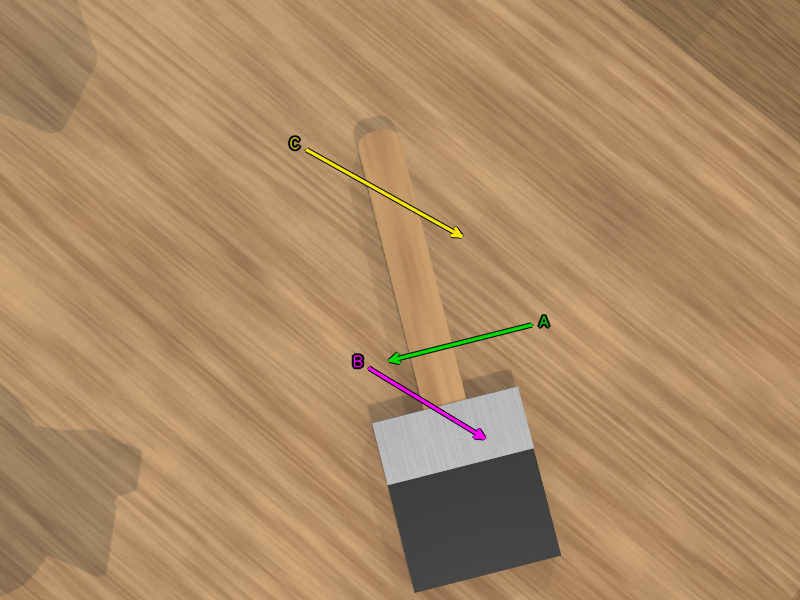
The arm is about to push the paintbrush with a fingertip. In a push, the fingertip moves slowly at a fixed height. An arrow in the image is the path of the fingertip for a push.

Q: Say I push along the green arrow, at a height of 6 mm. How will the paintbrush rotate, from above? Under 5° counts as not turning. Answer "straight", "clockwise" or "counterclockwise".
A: counterclockwise
